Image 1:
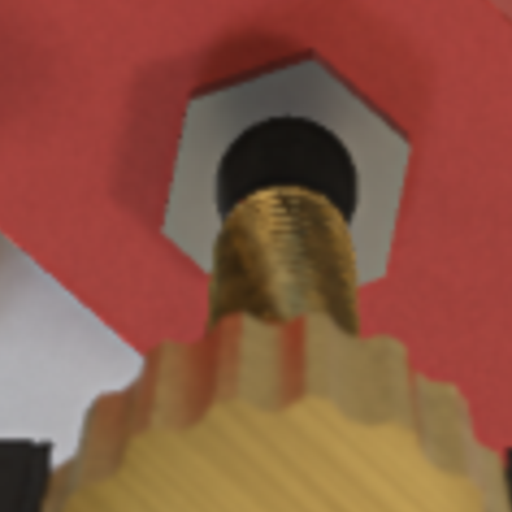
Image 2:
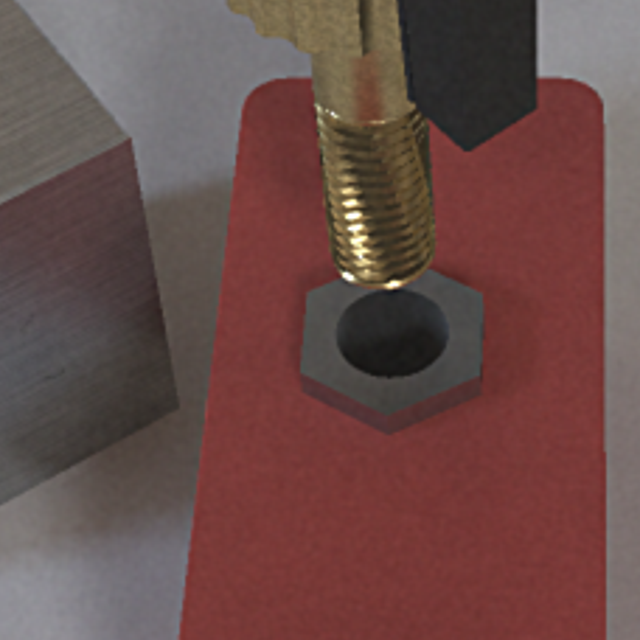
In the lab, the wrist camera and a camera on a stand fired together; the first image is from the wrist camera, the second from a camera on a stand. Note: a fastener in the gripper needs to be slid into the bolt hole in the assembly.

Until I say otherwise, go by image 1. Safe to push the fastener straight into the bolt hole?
Yes. It's lined up and straight, so guide it straight in.
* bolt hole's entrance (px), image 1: (286, 189)
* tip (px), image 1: (284, 255)
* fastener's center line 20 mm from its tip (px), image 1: (282, 363)
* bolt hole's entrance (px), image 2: (392, 332)
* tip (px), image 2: (383, 251)
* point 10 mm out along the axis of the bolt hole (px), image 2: (387, 277)
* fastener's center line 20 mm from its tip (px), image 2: (372, 129)
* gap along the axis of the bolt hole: 14.6 mm
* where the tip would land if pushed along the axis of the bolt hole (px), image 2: (390, 333)
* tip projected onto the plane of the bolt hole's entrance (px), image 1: (285, 192)
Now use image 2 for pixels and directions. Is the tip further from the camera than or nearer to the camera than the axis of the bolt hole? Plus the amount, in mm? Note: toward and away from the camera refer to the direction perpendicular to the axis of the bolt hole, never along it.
nearer, 0.1 mm
